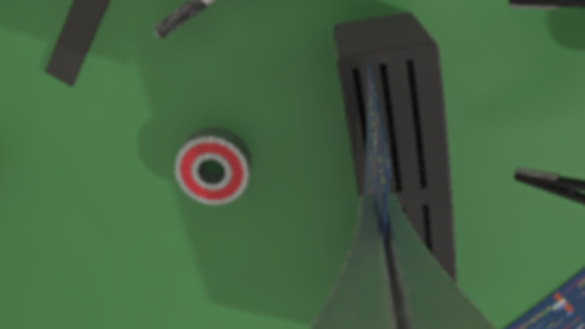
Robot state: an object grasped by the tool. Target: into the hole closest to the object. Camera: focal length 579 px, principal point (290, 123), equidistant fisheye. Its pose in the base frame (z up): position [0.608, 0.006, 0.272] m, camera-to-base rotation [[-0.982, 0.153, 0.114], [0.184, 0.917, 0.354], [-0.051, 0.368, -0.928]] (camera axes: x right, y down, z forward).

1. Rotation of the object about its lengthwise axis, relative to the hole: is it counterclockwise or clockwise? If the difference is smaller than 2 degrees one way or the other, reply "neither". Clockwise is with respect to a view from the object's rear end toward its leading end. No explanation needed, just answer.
Clockwise

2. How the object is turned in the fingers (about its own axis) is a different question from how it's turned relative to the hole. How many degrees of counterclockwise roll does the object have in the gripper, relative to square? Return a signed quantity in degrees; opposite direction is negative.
0

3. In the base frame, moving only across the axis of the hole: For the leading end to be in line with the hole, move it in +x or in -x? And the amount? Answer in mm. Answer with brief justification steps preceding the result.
Move right ≈ -1.0 mm, along [-1.00, -0.03, 0.00]
Move away from the camera ≈ 2.2 mm, along [-0.03, 1.00, 0.00]
x: -1.0 × -1.0 + 2.2 × -0.03 = 0.9 mm
=> +x, 0.9 mm

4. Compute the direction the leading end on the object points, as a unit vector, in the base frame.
[-0.02, 0.02, -1.00]

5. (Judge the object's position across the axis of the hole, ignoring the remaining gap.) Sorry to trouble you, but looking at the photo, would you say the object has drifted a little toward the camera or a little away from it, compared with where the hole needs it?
toward

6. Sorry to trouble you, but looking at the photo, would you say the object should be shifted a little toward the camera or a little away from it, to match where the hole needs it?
away

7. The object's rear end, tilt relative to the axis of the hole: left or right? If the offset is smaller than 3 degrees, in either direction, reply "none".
none

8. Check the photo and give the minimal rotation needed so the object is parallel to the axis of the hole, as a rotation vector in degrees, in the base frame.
[-1, -1, 0]

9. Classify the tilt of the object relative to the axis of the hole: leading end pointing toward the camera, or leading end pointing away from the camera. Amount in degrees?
Away, 1 degree
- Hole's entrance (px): (365, 135)
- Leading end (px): (367, 131)
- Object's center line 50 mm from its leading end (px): (375, 190)
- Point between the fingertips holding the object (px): (376, 216)
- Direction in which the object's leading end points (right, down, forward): [0.08, -0.35, 0.93]
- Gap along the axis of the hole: 2.4 mm
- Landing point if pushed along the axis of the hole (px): (367, 129)
